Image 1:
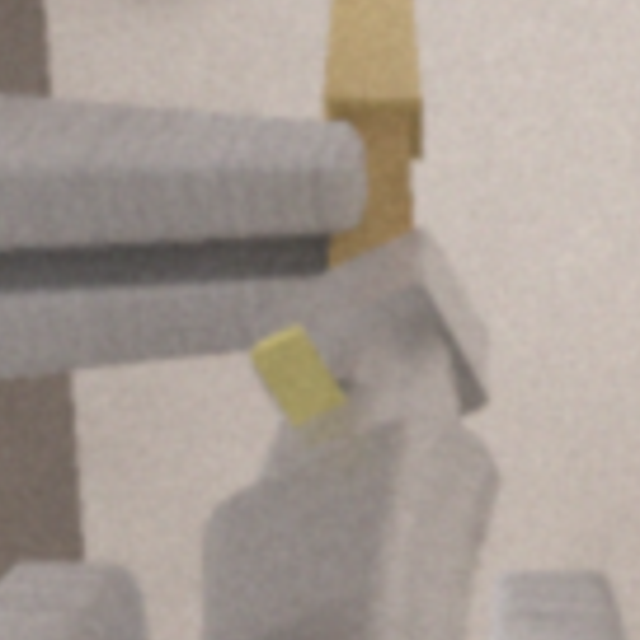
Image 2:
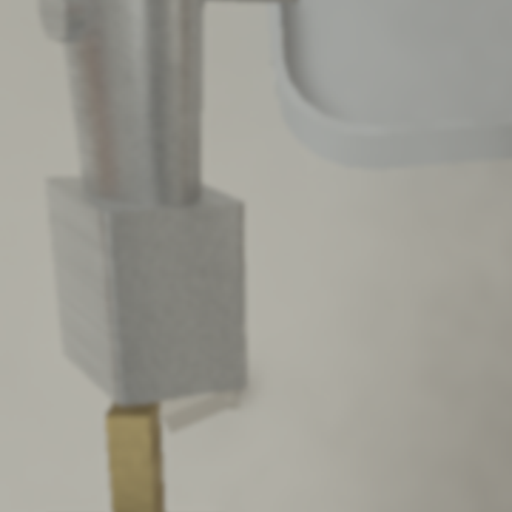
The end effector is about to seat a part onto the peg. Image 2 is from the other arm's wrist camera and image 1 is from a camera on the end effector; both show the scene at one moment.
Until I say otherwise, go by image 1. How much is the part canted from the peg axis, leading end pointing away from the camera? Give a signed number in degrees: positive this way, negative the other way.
0

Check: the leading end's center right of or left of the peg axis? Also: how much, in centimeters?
Right, 0.05 cm

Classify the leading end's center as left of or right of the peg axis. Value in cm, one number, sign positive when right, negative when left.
+0.05

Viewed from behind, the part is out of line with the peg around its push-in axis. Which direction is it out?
Counterclockwise

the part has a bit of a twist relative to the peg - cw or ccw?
ccw

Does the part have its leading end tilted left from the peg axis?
No

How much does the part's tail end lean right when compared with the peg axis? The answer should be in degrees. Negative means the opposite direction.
-3

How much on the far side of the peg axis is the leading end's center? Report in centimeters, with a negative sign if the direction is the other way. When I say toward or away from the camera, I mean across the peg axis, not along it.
+0.17

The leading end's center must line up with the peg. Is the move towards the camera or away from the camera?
Towards

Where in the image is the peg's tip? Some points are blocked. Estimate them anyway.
[374, 289]

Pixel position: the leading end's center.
[381, 319]

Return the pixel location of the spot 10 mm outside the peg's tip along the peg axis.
[374, 329]

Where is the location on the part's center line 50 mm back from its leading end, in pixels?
[340, 588]

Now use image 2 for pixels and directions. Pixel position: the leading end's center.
[152, 371]

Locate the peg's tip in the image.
[133, 403]

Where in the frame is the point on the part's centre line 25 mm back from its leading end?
[132, 45]

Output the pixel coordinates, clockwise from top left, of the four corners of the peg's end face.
[118, 391], [159, 392], [149, 417], [104, 416]

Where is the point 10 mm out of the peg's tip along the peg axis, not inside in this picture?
[126, 285]

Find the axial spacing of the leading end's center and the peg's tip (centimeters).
0.28 cm

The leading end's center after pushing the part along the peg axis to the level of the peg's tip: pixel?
[154, 402]

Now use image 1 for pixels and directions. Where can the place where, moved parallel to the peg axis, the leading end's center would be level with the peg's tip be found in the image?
[381, 309]

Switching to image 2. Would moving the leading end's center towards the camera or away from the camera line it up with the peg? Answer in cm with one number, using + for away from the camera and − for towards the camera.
-0.02
